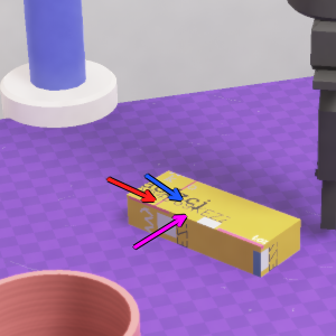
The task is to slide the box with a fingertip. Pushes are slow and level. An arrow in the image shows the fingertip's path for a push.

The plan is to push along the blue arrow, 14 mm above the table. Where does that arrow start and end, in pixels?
From [146, 175] to [180, 198]

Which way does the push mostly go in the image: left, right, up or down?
right

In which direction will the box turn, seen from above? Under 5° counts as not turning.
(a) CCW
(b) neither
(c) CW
b
